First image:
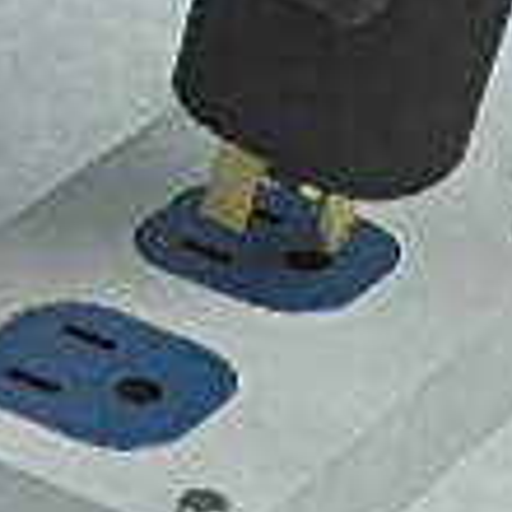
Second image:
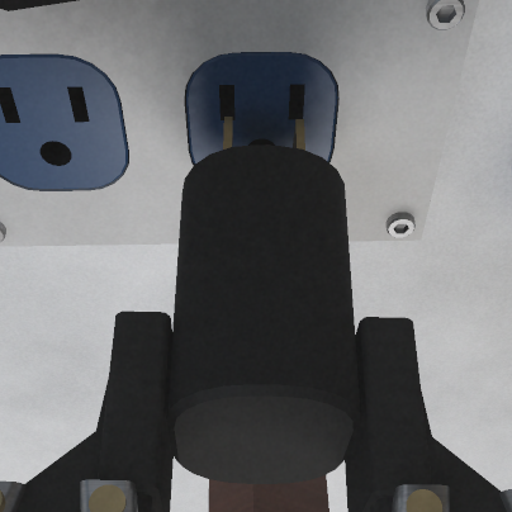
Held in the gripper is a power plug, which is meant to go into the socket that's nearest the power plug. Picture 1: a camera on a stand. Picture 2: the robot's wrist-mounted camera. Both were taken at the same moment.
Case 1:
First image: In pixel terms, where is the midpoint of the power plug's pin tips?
(285, 222)

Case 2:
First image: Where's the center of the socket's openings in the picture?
(266, 245)

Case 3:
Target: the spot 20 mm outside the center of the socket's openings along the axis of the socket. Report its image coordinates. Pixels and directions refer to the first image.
(287, 104)

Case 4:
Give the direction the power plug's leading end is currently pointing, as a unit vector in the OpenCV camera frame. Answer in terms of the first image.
[-0.10, 0.73, 0.67]

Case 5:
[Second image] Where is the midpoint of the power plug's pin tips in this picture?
(262, 149)

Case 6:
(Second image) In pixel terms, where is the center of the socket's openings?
(261, 126)

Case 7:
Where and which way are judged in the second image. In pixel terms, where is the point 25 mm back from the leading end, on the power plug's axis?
(262, 258)

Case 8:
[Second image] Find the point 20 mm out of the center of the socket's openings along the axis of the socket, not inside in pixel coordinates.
(265, 198)

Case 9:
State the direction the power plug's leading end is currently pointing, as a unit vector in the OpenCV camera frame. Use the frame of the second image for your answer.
[0.00, -0.87, 0.50]

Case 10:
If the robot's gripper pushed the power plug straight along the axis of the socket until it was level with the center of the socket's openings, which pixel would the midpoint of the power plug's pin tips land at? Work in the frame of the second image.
(261, 135)

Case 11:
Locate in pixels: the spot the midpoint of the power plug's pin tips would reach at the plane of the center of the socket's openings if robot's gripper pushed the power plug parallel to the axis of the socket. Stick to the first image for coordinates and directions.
(281, 250)

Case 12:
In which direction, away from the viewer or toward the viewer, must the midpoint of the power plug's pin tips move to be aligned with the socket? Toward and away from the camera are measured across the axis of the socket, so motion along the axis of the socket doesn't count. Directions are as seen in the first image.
Away

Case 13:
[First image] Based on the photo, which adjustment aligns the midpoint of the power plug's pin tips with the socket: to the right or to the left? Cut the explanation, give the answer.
Left

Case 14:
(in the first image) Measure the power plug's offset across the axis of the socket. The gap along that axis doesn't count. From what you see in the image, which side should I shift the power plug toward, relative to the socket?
The left

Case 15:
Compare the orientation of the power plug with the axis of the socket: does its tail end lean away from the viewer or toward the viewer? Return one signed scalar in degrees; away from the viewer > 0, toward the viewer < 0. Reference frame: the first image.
-5

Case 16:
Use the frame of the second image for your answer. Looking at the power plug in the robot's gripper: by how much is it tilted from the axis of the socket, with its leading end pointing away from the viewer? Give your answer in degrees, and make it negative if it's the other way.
-8

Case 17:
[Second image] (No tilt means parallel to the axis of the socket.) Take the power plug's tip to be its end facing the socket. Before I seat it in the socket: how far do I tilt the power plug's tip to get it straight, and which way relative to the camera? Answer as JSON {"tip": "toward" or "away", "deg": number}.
{"tip": "away", "deg": 8}
